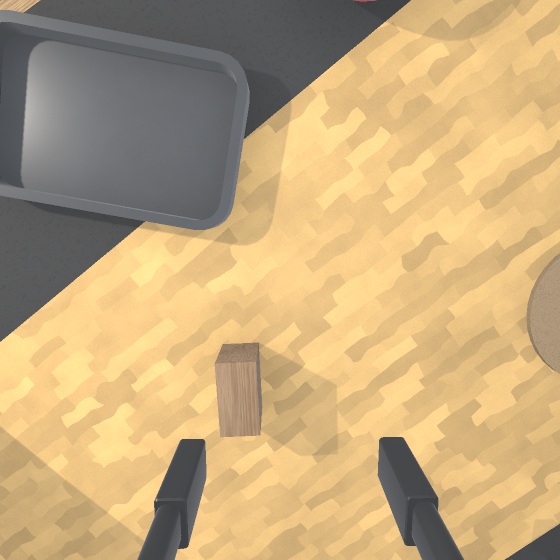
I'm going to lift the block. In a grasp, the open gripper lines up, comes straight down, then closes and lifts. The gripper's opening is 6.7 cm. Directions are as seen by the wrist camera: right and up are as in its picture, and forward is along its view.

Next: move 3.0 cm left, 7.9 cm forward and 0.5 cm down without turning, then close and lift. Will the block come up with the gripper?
No.
